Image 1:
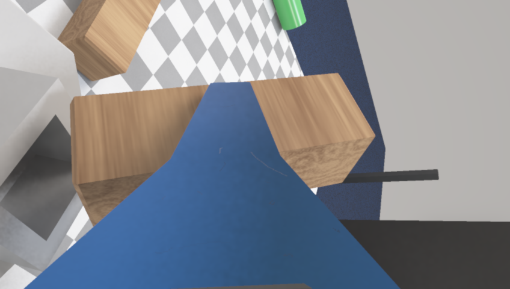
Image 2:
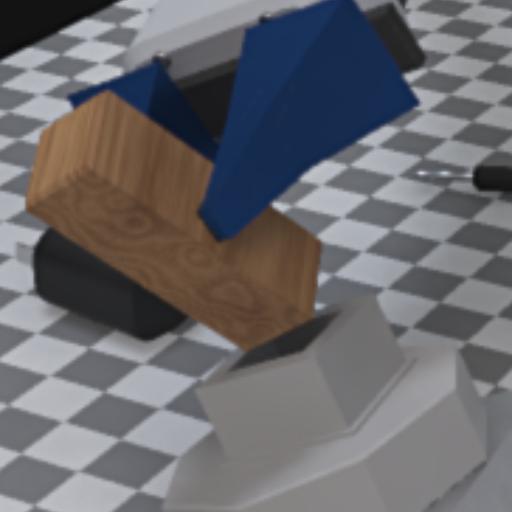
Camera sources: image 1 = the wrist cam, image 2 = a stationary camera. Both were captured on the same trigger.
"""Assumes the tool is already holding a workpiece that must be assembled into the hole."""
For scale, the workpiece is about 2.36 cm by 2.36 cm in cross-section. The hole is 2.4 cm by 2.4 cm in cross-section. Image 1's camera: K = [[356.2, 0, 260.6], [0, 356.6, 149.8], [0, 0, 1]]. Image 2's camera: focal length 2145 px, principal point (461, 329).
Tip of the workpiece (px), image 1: (81, 167)
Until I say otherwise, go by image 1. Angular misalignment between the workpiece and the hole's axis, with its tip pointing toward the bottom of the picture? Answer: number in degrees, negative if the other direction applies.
+24
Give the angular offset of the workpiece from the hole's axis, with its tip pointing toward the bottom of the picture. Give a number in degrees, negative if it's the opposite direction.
+24
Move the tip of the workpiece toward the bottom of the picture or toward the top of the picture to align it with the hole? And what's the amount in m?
Down, 0.005 m
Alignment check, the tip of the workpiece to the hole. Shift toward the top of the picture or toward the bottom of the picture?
Down
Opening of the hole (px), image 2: (285, 340)
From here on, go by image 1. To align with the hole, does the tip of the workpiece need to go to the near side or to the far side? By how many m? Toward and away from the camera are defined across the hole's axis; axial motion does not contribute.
Far side, 0.006 m
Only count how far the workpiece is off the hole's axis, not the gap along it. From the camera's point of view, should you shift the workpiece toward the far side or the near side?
The far side
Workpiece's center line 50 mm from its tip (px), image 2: (135, 196)
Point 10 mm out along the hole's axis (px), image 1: (86, 188)
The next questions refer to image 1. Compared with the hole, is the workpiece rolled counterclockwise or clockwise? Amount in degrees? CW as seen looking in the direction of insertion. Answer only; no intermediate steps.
0°
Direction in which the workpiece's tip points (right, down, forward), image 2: [0.66, 0.47, 0.59]
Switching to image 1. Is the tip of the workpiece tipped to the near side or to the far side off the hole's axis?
Near side
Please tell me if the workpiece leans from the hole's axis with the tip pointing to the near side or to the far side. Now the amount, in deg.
Near side, 23°
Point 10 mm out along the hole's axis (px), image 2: (268, 306)
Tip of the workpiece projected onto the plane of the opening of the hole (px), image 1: (40, 158)
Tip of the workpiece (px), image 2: (287, 298)
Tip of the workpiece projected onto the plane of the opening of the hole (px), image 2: (305, 337)
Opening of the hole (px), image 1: (50, 179)
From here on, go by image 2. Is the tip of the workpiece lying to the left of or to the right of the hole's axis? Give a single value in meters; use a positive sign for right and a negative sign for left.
+0.005
